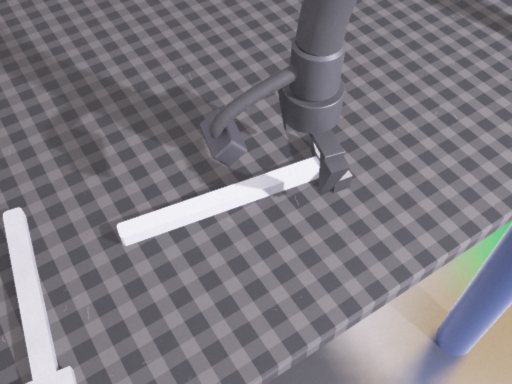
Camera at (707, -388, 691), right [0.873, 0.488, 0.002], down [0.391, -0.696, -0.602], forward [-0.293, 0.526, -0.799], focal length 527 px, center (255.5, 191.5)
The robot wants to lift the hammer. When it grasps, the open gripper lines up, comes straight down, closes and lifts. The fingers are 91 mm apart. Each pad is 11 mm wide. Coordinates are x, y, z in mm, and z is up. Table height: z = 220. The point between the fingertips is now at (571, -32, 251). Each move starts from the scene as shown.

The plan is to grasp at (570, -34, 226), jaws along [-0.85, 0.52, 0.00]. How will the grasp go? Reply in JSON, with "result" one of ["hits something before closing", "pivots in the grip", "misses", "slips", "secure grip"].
{"result": "secure grip"}

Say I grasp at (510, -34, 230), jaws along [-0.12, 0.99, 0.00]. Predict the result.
A finger hits the hammer on the way in.
